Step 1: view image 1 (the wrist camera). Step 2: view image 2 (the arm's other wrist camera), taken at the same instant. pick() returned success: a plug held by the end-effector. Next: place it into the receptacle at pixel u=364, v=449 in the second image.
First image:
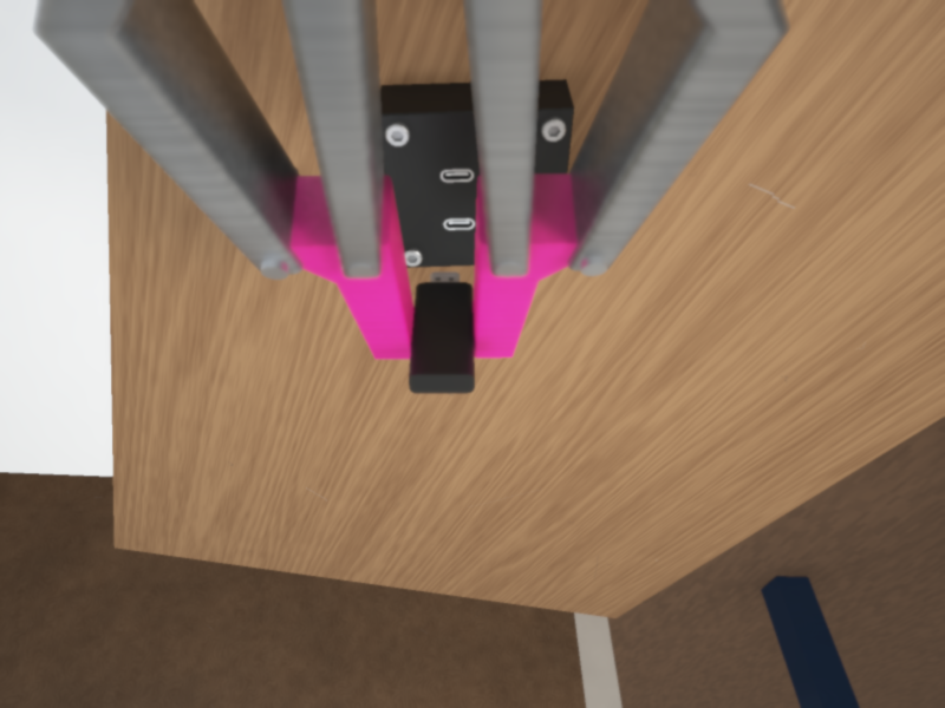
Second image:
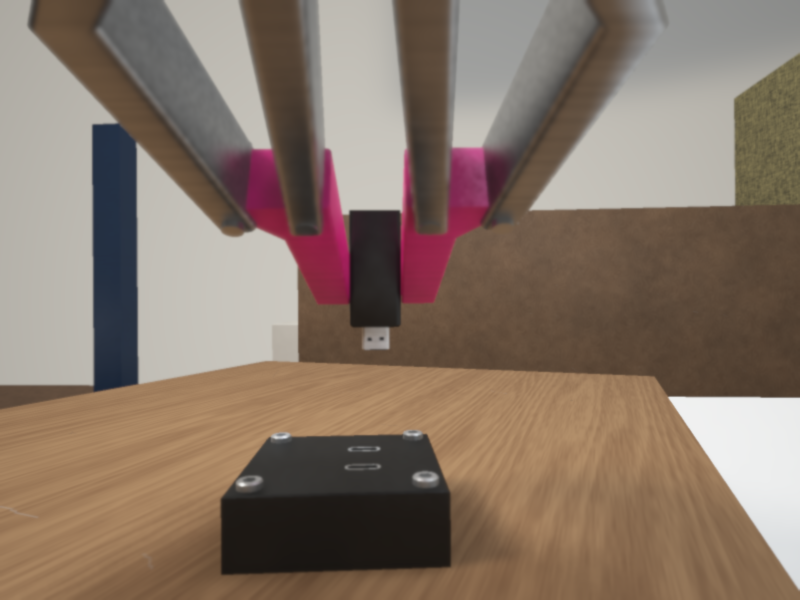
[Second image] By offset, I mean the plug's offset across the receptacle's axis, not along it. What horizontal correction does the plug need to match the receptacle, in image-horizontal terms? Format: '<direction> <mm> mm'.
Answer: left 4 mm
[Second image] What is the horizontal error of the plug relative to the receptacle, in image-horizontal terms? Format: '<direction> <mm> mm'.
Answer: right 4 mm
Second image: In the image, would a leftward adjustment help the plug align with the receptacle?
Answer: Yes
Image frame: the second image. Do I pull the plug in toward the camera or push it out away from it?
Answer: Push it out away from the camera, 6 mm.
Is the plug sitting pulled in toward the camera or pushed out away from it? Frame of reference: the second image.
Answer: Pulled in toward the camera, 6 mm.
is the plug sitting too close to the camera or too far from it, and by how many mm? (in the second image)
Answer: too close to the camera, 6 mm
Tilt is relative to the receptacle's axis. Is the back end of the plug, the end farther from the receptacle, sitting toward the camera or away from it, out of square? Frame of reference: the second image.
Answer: Toward the camera
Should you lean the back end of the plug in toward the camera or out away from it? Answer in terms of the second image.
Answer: away
